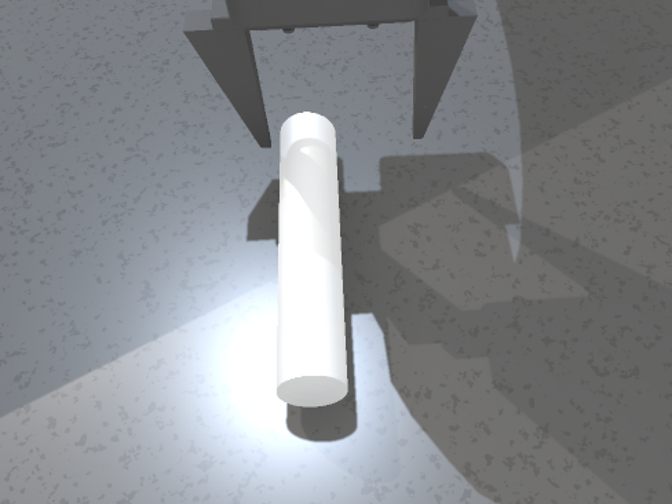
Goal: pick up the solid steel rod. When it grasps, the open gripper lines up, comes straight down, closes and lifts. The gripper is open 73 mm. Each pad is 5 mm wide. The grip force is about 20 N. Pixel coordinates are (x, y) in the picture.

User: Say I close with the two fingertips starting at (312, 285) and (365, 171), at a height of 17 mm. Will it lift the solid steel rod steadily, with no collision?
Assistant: No
